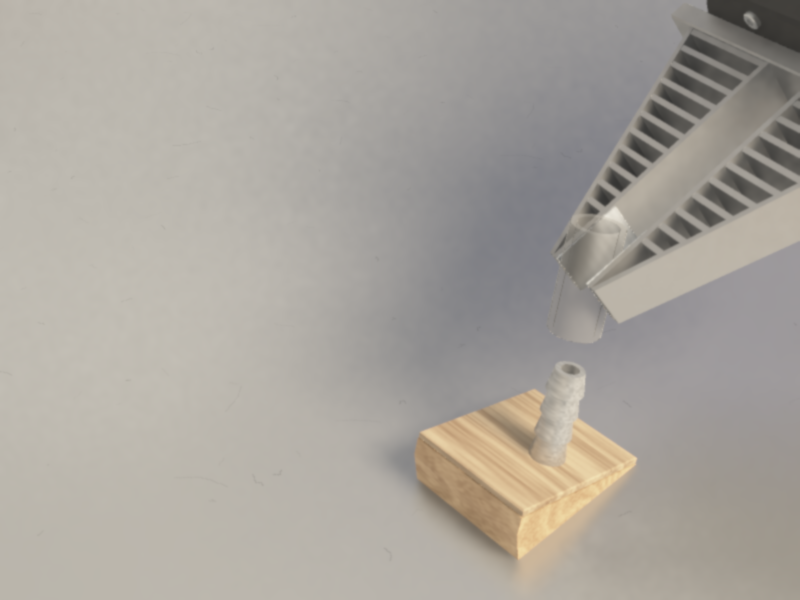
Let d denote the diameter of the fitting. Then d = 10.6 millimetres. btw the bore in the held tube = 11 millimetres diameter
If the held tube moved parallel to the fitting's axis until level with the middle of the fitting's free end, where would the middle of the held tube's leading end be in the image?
x=563, y=370

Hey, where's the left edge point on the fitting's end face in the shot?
x=555, y=365

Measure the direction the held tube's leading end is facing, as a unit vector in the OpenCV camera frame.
[-0.15, 0.89, 0.43]

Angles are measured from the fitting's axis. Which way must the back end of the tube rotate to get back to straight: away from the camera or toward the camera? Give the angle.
Toward the camera, 2°

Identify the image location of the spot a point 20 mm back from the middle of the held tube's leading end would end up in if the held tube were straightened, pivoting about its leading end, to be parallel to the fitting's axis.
x=591, y=262

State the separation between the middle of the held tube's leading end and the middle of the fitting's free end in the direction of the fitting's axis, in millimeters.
12.2

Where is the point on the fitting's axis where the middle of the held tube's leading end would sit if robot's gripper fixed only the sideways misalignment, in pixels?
x=581, y=330

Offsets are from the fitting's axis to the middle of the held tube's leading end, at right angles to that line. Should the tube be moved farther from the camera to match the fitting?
Yes

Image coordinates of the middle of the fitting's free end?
x=570, y=369

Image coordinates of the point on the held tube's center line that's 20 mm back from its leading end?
x=590, y=261

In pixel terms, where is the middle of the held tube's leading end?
x=573, y=330

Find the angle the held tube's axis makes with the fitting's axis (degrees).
2
